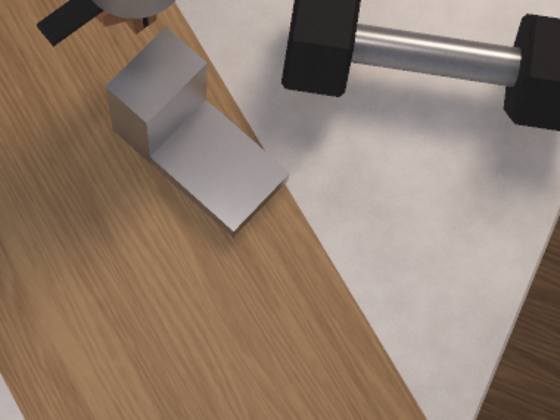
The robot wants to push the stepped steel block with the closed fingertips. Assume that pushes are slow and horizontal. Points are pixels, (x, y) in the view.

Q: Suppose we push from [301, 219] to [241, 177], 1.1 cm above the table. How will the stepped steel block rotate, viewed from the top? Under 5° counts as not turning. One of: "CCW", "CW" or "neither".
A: neither

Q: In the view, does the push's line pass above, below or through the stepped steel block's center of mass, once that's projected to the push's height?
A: Through it

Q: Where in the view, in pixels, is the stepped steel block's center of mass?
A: [176, 118]
